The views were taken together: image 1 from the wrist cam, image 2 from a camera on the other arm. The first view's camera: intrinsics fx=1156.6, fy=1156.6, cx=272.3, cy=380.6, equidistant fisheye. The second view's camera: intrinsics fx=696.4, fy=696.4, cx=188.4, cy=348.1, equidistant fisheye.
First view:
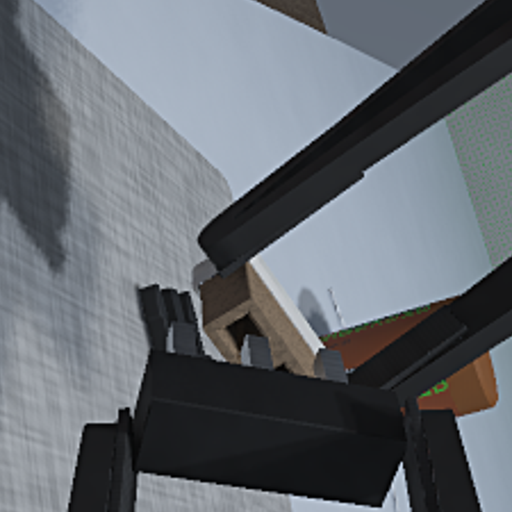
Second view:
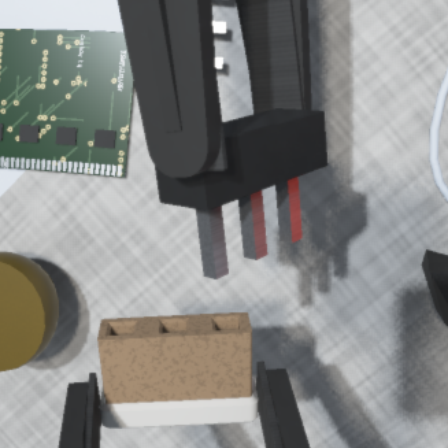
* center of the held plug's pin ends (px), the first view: [254, 345]
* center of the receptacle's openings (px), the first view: [278, 383]
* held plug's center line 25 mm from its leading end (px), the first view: [270, 442]
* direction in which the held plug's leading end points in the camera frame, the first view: [-0.10, -0.57, 0.81]
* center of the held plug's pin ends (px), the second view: [255, 256]
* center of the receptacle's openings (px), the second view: [174, 325]
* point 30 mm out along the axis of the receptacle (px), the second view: [167, 198]
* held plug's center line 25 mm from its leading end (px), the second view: [244, 139]
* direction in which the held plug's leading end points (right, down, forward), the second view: [0.12, 0.88, 0.46]
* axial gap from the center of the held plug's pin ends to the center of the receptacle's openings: 18 mm
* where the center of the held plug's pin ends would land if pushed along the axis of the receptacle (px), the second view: [255, 331]
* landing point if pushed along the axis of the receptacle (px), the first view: [246, 295]
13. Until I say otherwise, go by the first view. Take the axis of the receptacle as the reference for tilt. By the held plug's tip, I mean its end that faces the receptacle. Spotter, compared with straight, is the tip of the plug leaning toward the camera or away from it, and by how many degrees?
Toward the camera, 5°
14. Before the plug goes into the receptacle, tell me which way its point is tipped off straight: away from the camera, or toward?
Toward
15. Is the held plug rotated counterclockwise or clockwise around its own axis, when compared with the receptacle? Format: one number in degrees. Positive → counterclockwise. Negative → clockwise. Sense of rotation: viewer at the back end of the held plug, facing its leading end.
+43
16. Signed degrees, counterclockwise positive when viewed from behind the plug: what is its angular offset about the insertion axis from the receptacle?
+43
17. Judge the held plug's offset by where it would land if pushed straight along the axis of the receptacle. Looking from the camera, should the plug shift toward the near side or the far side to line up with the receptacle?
Far side
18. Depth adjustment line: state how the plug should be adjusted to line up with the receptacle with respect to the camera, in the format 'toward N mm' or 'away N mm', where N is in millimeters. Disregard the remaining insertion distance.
away 18 mm
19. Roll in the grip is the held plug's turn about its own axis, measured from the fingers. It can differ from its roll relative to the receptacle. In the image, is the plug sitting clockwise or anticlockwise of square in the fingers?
clockwise
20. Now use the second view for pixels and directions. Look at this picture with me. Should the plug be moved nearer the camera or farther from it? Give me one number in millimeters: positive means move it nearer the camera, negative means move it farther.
-4 mm
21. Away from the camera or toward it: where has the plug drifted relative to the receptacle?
Toward it
